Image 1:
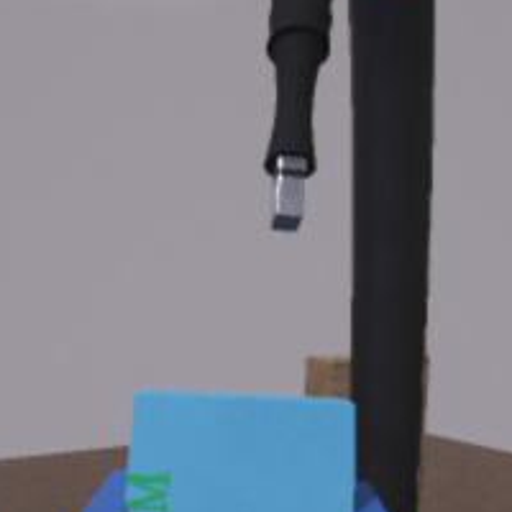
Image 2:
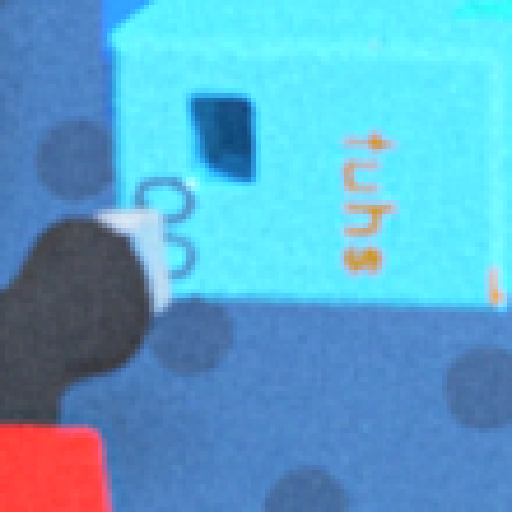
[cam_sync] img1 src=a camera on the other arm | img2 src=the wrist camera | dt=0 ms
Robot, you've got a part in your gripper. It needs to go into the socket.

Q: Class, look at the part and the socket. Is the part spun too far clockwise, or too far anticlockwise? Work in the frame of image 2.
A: anticlockwise
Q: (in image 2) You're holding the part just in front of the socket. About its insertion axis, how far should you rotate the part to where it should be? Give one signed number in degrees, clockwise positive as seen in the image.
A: +5°
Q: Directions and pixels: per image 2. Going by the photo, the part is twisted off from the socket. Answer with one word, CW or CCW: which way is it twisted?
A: CCW
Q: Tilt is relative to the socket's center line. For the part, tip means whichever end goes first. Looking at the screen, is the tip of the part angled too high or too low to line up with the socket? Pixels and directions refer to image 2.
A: Too low
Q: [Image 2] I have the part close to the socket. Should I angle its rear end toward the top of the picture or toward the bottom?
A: Bottom
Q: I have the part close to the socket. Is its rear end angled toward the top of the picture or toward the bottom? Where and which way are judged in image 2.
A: Top
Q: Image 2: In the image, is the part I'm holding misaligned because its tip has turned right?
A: Yes
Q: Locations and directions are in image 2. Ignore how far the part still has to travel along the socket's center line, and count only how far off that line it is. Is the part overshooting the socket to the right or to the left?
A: right
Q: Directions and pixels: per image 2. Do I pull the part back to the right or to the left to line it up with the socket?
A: left
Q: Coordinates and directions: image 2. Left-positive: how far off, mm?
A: -1.3 mm
